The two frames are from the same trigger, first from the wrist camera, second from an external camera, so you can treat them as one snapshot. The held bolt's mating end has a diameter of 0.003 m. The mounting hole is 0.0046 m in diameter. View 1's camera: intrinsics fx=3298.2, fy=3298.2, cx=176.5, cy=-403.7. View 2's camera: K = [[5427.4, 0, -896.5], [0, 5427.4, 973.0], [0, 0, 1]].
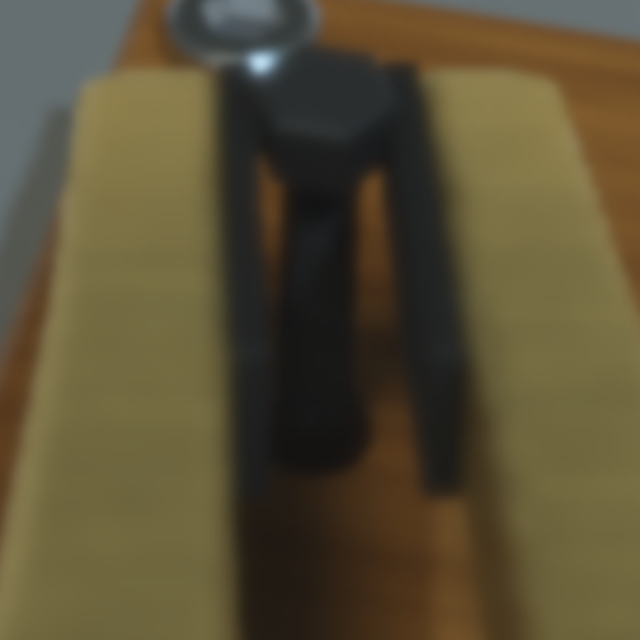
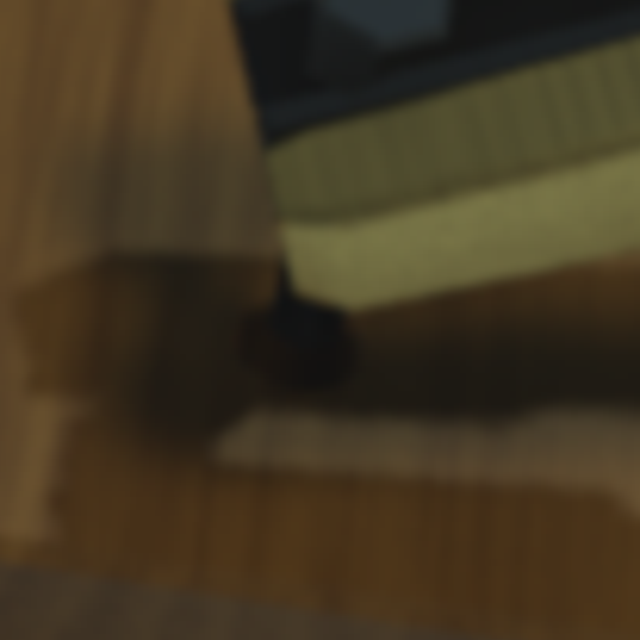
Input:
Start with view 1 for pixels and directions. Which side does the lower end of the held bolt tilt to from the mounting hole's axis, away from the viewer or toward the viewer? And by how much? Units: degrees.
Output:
0.2° toward
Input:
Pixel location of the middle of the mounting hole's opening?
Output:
(313, 425)
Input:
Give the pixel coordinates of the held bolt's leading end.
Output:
(314, 406)
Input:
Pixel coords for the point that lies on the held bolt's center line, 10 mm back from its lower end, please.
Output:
(320, 220)
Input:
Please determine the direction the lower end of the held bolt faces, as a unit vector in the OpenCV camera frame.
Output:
[0.00, 0.83, 0.56]
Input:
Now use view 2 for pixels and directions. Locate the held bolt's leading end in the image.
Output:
(306, 324)
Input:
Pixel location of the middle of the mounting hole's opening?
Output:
(299, 344)
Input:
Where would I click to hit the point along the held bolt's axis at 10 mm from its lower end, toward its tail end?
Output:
(352, 133)
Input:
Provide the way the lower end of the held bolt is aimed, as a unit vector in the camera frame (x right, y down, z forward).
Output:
[0.00, 0.61, 0.79]
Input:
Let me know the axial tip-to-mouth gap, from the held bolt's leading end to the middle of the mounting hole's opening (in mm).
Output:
1.1
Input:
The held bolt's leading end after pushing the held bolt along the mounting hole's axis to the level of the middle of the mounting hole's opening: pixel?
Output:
(300, 344)
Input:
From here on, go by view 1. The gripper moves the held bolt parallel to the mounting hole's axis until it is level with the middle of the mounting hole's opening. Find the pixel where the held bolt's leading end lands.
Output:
(313, 426)
